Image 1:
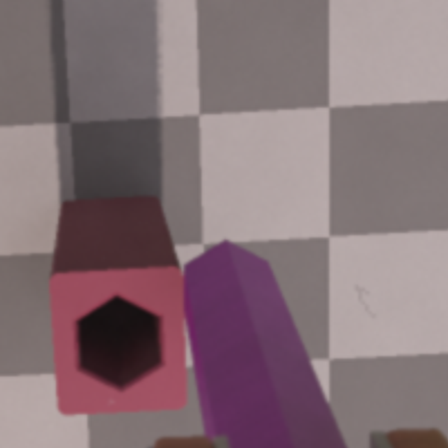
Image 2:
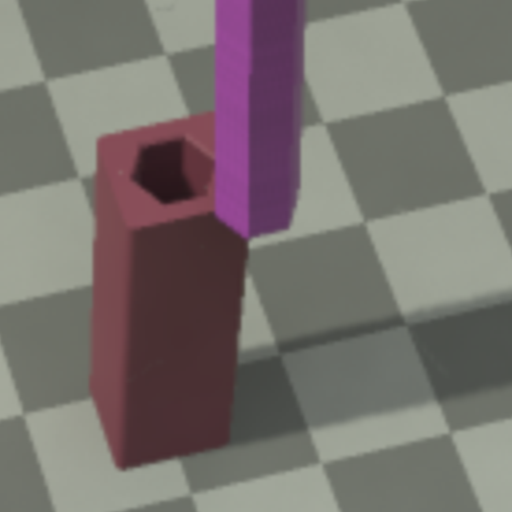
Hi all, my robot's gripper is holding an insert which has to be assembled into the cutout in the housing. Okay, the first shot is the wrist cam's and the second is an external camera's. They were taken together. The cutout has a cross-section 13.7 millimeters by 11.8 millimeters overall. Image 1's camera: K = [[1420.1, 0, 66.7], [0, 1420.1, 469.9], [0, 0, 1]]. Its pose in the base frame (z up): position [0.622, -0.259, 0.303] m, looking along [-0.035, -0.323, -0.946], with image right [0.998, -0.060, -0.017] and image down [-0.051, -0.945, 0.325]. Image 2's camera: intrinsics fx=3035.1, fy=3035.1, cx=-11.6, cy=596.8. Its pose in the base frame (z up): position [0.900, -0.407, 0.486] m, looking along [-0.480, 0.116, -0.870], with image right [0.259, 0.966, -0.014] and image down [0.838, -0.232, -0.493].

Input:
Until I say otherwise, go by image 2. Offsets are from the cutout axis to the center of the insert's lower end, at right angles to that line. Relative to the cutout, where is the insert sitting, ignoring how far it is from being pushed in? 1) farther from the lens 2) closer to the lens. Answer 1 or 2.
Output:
2

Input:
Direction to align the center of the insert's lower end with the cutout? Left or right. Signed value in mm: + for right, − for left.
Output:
-13

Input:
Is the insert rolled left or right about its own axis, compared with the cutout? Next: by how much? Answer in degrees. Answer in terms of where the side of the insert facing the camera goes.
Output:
Left, 0.8 degrees
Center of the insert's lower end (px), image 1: (225, 286)
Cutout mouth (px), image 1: (119, 342)
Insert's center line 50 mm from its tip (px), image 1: (261, 409)
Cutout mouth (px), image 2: (174, 168)
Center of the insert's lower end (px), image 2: (257, 205)
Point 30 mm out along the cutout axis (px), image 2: (182, 44)
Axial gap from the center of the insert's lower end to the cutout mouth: 7 mm
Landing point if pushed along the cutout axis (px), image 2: (255, 230)
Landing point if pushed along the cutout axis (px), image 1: (221, 277)
